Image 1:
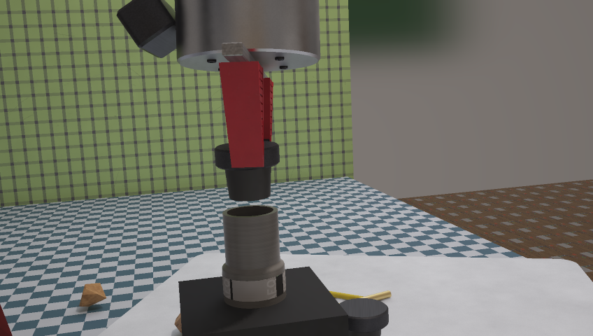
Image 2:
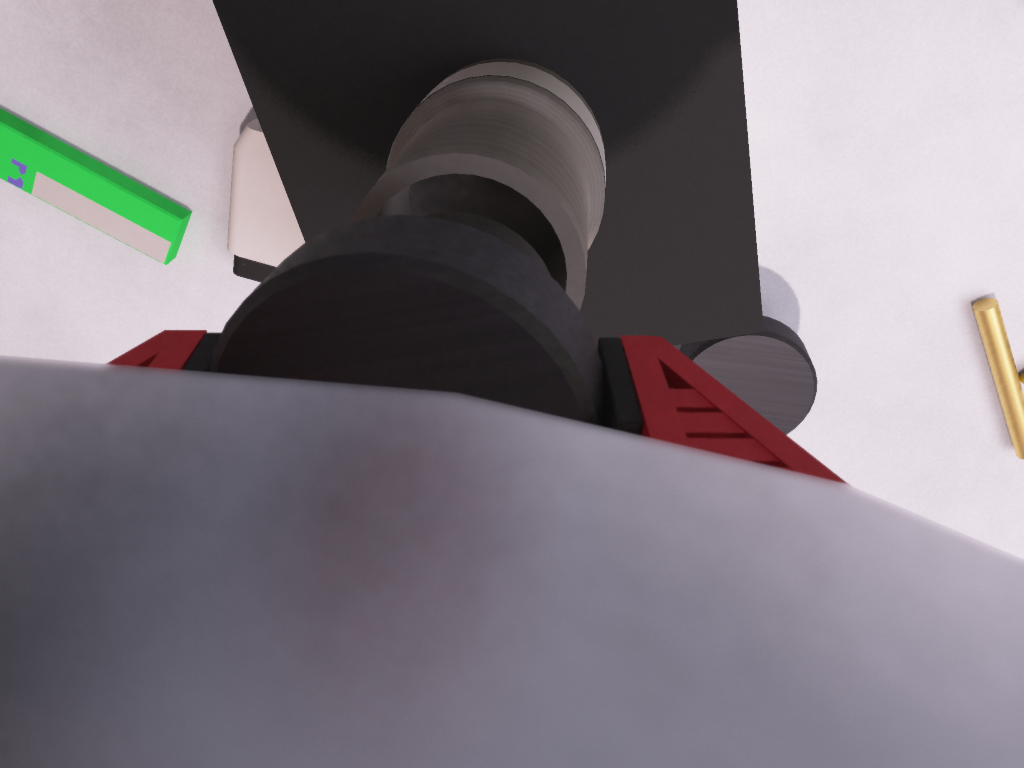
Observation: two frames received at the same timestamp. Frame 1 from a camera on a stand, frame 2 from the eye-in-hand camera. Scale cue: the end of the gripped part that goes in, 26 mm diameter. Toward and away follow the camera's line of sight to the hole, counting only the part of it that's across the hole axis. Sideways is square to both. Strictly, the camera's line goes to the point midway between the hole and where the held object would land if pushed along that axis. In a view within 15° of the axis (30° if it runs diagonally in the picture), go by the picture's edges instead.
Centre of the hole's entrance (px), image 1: (250, 210)
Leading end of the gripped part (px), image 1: (249, 196)
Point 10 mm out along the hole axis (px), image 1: (249, 193)
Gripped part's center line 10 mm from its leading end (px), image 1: (248, 179)
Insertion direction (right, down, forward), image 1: [0.04, 0.99, 0.15]
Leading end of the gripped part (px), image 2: (461, 305)
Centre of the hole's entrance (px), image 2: (464, 275)
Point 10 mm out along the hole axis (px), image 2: (451, 309)
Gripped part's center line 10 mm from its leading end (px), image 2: (443, 344)
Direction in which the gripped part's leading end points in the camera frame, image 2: [0.13, -0.52, 0.84]
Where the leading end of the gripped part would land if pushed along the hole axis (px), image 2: (471, 277)
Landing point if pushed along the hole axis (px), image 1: (250, 210)

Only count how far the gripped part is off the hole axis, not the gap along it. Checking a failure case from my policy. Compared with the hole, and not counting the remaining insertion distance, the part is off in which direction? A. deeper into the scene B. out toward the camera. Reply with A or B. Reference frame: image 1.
A

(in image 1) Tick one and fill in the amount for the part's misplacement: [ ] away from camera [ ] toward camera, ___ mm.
Away from camera, 0.9 mm

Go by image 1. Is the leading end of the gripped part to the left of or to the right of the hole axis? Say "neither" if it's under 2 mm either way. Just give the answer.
neither

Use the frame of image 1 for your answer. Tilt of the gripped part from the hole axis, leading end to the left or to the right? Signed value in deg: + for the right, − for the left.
0

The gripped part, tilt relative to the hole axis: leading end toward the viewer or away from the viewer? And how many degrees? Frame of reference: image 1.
Away, 2°

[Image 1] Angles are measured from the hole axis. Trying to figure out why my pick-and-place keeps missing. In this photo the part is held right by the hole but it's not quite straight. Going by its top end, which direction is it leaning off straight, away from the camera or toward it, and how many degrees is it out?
Toward the camera, 2°

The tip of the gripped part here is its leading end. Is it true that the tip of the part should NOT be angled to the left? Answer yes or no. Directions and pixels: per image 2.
no
